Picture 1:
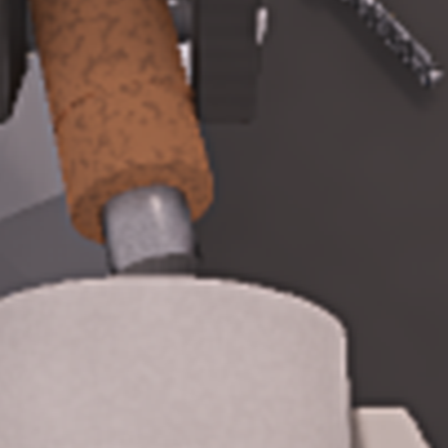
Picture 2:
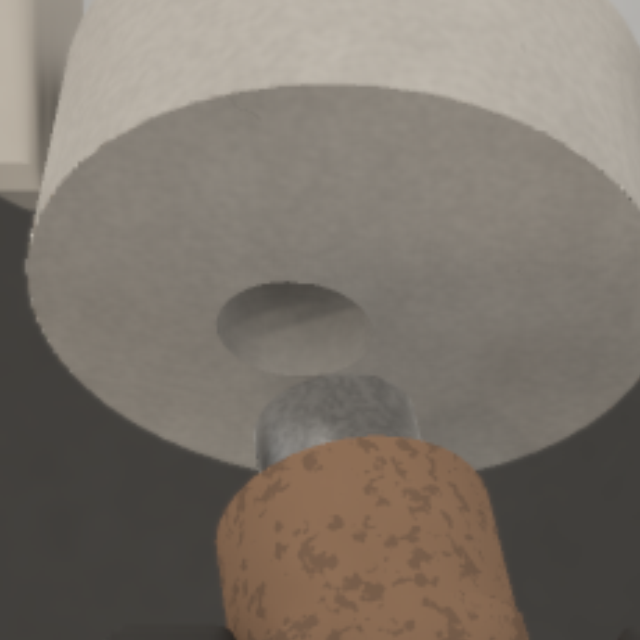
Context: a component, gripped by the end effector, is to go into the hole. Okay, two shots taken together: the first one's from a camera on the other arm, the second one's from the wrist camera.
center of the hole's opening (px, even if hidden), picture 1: [186, 350]
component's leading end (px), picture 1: [157, 272]
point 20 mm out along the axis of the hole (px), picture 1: [184, 179]
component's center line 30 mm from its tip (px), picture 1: [104, 40]
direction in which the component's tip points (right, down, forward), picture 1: [0.20, 0.93, -0.30]
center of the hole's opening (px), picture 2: [294, 330]
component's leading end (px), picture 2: [333, 419]
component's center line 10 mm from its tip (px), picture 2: [360, 563]
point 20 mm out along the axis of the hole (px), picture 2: [272, 610]
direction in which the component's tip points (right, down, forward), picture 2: [-0.20, -0.81, 0.55]
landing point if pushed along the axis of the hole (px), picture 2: [339, 312]
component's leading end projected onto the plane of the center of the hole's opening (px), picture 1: [157, 345]
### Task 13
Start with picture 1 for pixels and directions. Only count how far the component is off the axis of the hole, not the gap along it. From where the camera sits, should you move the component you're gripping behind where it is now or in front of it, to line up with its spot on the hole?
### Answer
Behind
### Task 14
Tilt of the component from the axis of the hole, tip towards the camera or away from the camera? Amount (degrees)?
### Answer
towards, 1°
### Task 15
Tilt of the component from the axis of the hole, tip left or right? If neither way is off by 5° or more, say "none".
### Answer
right
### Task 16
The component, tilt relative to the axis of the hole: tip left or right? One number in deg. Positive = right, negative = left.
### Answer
12
